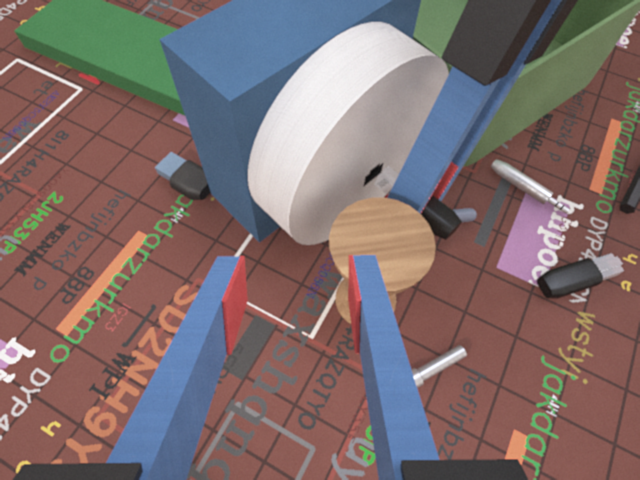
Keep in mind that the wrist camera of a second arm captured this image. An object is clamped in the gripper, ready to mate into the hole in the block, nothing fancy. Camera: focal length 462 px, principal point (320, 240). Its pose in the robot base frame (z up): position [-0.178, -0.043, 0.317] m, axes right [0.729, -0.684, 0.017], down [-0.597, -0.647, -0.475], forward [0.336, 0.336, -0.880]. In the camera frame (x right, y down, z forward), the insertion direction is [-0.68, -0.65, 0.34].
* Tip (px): (382, 175)
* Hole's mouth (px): (373, 174)
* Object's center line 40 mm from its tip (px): (442, 222)
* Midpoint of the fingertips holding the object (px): (409, 209)
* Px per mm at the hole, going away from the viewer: 0.6
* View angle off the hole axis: 70 deg
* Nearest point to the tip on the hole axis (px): (380, 180)
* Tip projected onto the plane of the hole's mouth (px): (374, 169)
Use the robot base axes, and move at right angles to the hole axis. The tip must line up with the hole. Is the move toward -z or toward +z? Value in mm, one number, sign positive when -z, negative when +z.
4.5
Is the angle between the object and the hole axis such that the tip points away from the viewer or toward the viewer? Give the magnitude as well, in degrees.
Toward, 2 deg
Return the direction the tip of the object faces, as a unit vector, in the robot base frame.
[-0.04, 1.00, 0.01]
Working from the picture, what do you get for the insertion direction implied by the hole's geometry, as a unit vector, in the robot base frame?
[0.00, 1.00, 0.00]
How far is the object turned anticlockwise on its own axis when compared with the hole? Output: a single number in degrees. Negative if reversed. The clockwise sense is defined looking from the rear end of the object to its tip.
-19
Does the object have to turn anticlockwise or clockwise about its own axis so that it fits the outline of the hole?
Anticlockwise
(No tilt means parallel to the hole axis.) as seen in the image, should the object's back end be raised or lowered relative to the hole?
it should be lowered.
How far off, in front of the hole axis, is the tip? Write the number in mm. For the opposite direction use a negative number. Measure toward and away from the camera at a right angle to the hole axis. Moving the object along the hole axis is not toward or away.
3.7
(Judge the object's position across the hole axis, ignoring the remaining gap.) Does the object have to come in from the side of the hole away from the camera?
No
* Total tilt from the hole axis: 3 deg
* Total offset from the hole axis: 4.5 mm
